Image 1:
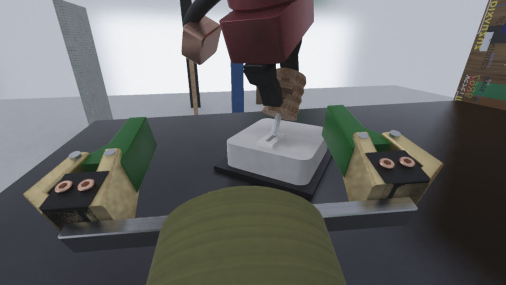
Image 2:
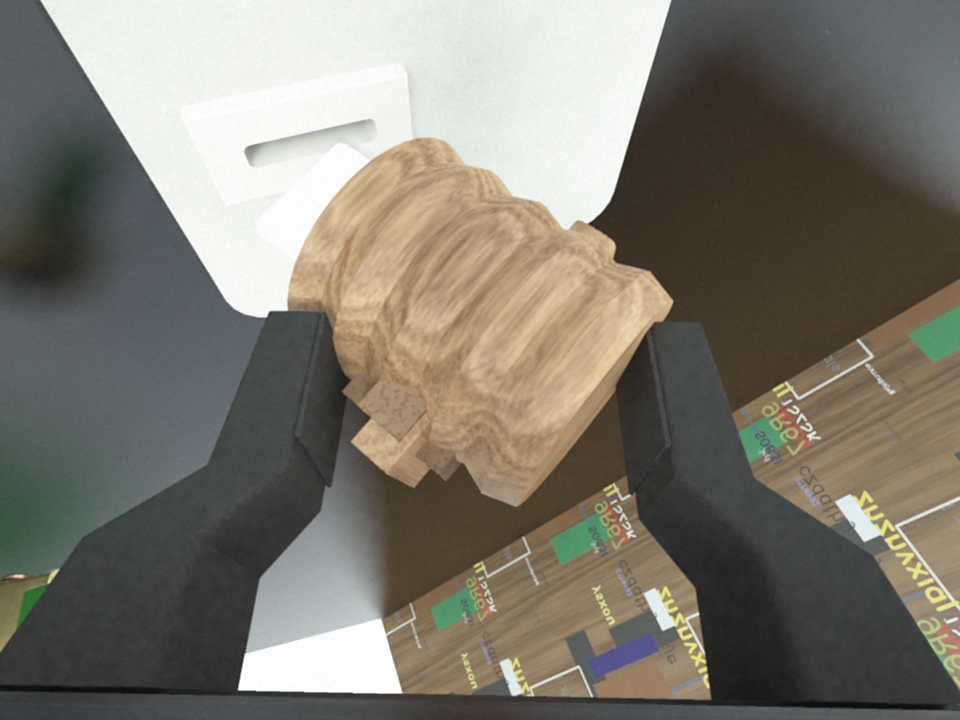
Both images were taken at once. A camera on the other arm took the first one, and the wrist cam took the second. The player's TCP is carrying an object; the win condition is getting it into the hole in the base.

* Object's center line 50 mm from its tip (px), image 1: x=286, y=87
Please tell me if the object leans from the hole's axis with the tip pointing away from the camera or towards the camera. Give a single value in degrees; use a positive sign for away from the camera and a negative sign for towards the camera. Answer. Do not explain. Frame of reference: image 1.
-25.3
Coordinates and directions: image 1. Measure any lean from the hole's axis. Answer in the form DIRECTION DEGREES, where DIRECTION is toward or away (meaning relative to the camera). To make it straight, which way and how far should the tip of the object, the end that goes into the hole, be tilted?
away 25.3
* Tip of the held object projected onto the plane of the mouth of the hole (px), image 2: x=294, y=167
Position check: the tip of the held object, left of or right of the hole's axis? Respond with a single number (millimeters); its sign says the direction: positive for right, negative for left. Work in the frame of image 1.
2
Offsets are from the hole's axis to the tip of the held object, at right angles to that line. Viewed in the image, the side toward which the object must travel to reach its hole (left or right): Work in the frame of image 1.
Left
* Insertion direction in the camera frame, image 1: [-0.01, 0.92, 0.39]
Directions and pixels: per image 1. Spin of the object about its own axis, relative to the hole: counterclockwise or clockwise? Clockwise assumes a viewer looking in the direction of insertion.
Counterclockwise
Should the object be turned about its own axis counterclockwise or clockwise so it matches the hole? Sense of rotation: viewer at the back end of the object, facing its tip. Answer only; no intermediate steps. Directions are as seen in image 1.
Clockwise
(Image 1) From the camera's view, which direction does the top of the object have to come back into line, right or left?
Left
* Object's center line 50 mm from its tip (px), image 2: x=524, y=352
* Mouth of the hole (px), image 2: x=313, y=143
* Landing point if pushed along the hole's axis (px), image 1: x=273, y=139
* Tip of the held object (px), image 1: x=273, y=134
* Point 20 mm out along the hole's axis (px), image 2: x=342, y=221
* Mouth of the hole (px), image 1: x=271, y=137
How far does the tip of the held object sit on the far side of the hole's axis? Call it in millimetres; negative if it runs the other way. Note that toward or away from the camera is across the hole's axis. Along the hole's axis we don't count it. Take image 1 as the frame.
-6
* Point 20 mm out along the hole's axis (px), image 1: x=272, y=119
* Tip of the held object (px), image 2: x=301, y=188
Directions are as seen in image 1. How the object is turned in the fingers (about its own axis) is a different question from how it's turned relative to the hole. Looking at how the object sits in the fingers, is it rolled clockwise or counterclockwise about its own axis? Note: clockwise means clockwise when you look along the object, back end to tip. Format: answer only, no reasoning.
Counterclockwise
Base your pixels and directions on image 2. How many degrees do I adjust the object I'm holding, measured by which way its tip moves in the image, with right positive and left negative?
27.8°
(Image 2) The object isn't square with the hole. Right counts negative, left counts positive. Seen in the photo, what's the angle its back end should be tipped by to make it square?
27.8°
